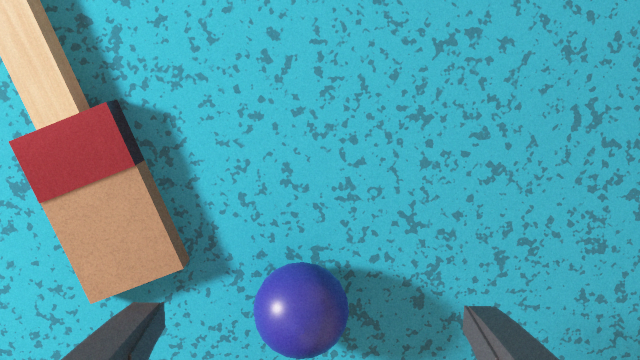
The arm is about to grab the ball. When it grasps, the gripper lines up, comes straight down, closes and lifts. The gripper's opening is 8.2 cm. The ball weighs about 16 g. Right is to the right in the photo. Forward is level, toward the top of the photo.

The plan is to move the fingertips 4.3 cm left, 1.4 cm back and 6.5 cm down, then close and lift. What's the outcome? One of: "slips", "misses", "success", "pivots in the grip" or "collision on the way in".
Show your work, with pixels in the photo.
Open fingertips: (95, 277) and (308, 280)
Their height above the table: 2.1 cm
Way in: a finger hits the ball at (309, 301).
Answer: collision on the way in

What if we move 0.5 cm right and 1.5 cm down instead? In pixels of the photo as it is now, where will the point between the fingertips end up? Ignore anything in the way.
(331, 293)

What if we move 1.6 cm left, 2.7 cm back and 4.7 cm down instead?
(271, 331)

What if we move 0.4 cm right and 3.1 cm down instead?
(328, 276)
